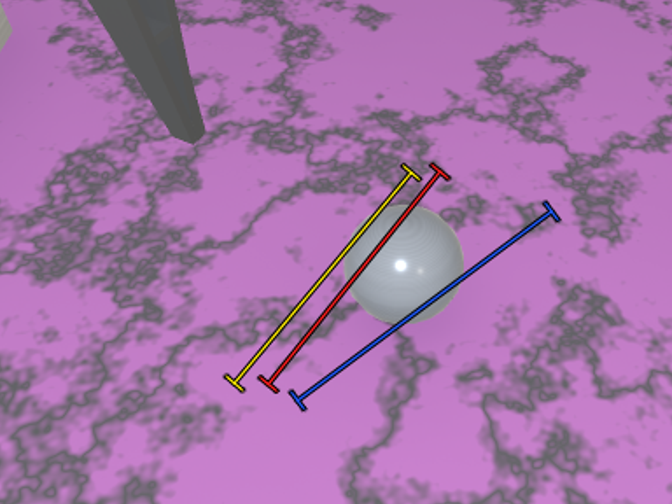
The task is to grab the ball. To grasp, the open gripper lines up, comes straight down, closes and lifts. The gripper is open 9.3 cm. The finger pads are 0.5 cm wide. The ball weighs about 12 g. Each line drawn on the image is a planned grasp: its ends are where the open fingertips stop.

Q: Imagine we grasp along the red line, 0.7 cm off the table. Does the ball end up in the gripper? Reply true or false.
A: false
